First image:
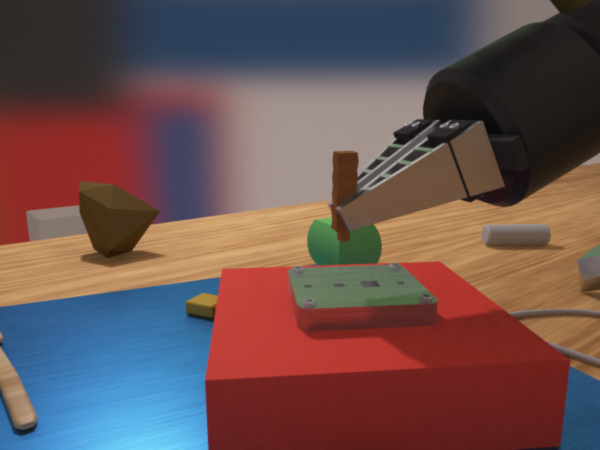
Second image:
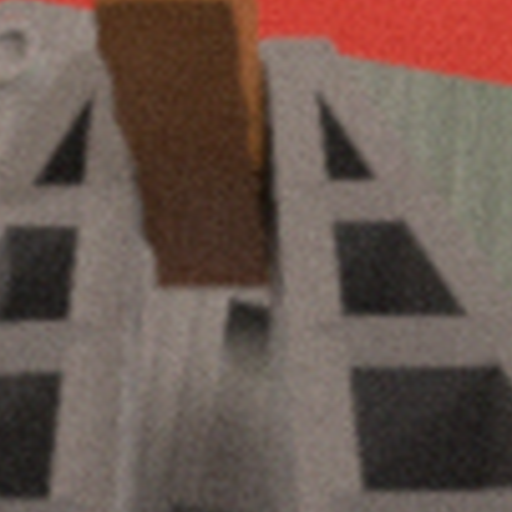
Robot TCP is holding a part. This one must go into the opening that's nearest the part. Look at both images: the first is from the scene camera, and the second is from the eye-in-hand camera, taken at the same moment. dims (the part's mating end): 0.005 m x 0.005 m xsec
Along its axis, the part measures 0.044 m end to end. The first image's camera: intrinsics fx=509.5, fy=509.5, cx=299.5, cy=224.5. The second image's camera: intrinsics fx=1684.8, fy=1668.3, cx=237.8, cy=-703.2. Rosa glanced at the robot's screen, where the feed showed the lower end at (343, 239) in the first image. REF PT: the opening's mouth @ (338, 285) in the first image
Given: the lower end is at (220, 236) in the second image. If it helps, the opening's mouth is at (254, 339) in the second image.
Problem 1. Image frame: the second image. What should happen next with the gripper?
Tilt the part's top 4° right, pivoting on its lower end. Roll it 9° clockwise, as seen from its top. Move the part 2.9 mm right and 1.0 mm farther from the camera. Then guide it straight in.
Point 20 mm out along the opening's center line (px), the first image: (339, 247)
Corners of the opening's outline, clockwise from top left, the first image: (333, 283), (343, 283), (344, 286), (334, 286)
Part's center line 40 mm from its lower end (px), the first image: (345, 160)
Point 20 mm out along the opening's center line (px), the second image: (260, 247)
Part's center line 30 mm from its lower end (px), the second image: (187, 37)
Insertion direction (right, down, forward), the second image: [-0.01, 0.75, 0.66]
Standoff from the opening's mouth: 24.8 mm
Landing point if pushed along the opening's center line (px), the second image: (218, 352)
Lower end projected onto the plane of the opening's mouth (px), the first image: (342, 286)

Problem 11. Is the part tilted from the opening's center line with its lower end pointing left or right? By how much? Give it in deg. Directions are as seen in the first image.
Left, 1°

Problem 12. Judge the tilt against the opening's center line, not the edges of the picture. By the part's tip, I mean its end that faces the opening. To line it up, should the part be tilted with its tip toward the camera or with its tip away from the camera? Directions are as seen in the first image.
Tilt it 4° with its tip toward the camera.
